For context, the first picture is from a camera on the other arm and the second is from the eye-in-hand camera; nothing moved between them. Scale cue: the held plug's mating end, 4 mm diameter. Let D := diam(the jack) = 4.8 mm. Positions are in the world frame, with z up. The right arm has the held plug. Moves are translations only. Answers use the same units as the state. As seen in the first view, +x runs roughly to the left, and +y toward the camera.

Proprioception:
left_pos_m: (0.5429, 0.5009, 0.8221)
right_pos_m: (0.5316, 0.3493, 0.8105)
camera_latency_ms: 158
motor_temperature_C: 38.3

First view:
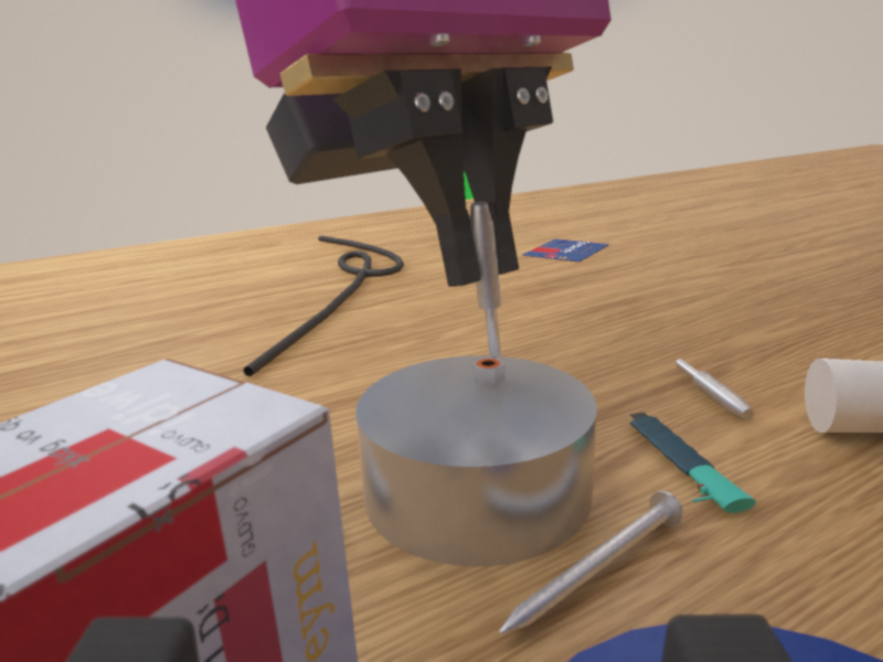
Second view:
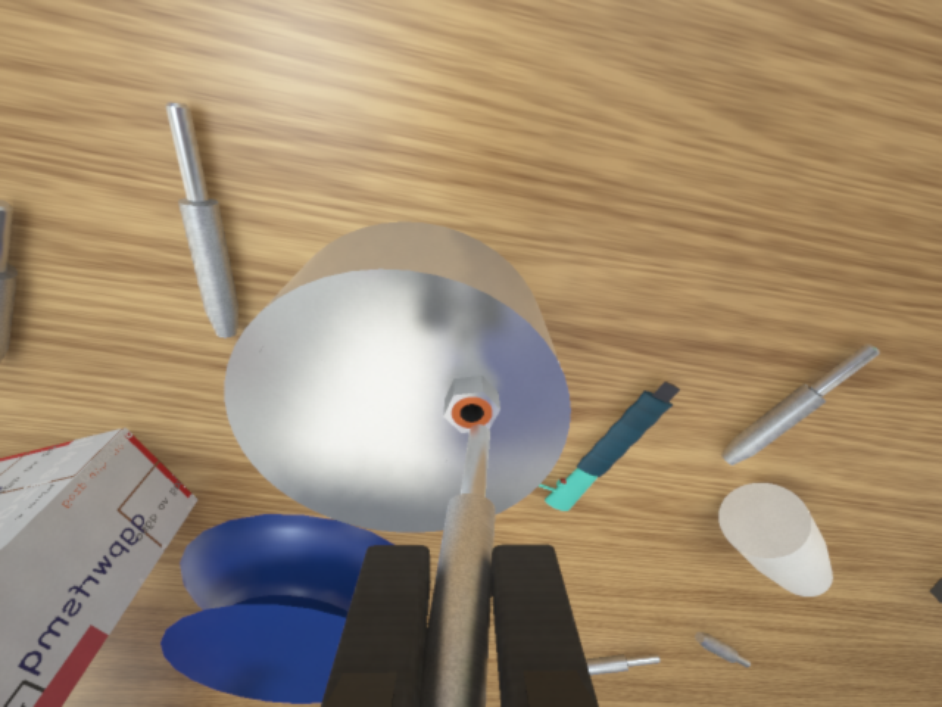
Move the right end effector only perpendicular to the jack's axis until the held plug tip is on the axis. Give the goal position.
(0.5340, 0.3488, 0.8105)
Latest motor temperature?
38.3 C
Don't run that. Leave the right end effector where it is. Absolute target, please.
(0.5316, 0.3493, 0.8105)
